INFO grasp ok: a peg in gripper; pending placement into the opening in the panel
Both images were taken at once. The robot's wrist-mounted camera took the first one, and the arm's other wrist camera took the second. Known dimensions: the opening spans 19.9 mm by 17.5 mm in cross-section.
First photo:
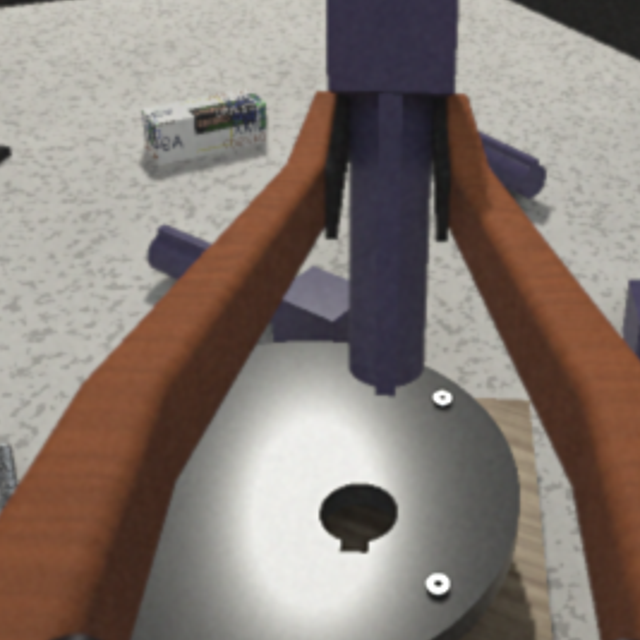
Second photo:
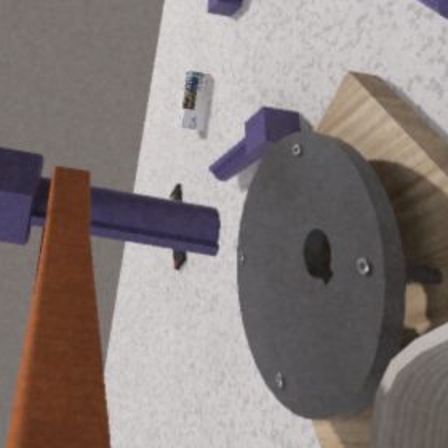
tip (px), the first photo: (386, 364)
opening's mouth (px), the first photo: (358, 512)
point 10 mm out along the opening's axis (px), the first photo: (358, 477)
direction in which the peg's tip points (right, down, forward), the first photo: [-0.03, 0.92, 0.38]
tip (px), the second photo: (212, 229)
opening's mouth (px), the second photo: (316, 253)
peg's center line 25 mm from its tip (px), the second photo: (141, 217)
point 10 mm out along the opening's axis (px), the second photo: (290, 249)
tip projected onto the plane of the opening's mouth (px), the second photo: (325, 246)
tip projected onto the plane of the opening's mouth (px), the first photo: (384, 518)
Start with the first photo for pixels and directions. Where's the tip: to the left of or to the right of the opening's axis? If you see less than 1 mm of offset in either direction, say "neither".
right
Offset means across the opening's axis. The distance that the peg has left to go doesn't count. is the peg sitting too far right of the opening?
yes
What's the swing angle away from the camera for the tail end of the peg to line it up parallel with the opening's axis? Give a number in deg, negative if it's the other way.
-1.8
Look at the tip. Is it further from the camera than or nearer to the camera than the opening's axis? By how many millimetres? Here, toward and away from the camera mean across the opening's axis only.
nearer, 2.0 mm
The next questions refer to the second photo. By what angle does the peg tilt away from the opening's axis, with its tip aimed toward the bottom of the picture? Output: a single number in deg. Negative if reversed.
+1.4
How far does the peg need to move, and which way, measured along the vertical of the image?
2.9 mm toward the bottom
